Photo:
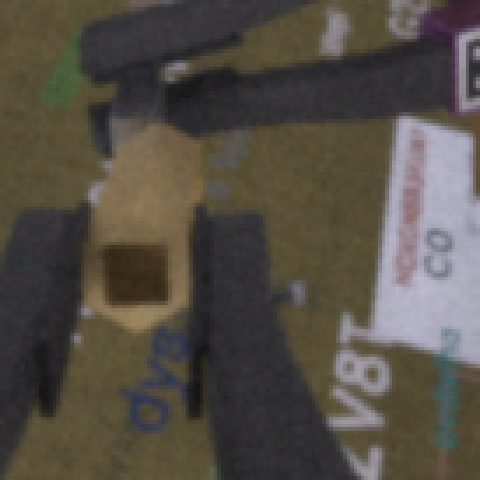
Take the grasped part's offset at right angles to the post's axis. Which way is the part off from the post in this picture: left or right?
right
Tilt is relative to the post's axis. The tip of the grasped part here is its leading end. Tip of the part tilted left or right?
Right
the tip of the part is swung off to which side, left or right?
right
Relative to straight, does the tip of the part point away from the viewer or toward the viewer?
away
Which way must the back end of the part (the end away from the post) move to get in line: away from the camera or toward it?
Away from the camera
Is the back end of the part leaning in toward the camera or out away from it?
toward
